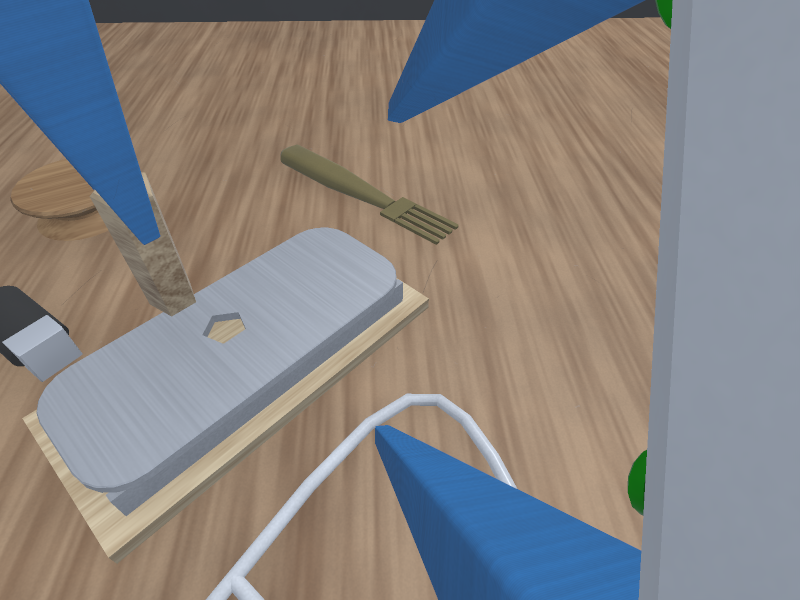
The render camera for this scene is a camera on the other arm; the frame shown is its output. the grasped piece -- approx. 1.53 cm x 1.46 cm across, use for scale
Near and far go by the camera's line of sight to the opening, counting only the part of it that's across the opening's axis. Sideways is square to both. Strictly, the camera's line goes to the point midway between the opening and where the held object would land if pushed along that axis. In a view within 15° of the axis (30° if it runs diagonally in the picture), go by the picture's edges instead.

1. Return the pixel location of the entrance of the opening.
(224, 326)

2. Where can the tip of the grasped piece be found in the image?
(174, 298)

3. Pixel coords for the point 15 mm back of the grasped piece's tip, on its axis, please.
(162, 273)

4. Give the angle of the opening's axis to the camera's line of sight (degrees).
44°

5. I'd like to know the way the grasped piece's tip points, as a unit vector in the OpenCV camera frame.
[-0.12, 0.55, 0.83]

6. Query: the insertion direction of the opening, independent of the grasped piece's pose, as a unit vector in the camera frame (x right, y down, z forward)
[-0.01, 0.69, 0.73]

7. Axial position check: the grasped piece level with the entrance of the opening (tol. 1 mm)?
No

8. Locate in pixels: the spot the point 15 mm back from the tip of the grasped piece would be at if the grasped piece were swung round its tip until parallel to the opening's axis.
(159, 267)

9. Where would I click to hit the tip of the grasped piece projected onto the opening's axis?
(215, 303)

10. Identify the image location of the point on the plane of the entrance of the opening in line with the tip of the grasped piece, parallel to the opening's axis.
(186, 322)

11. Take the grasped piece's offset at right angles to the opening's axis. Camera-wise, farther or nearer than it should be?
Farther

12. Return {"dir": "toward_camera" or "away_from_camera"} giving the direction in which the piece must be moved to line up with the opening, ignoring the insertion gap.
{"dir": "toward_camera"}

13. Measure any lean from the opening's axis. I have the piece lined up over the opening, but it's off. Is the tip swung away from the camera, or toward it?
Away from the camera.

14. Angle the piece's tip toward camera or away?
toward

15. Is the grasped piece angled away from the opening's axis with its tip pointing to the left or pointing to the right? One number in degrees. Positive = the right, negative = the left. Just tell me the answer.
-1

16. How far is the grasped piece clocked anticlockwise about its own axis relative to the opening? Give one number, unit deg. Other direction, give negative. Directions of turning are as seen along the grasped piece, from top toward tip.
-2
